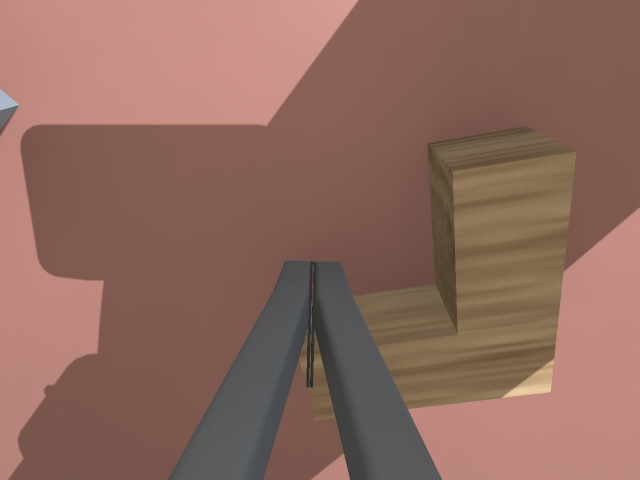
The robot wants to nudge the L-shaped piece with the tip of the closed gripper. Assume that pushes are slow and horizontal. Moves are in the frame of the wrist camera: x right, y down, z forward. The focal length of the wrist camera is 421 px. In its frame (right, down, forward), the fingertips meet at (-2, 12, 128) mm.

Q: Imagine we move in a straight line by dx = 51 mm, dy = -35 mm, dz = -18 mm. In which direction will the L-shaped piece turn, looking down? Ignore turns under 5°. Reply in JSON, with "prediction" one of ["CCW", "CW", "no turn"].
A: {"prediction": "CW"}

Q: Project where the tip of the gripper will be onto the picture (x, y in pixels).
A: (506, 150)

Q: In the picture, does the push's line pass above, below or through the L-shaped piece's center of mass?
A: Above it

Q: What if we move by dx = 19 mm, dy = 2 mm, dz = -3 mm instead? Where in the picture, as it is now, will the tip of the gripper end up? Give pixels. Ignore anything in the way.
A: (376, 286)

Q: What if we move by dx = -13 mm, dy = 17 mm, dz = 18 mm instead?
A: (277, 324)
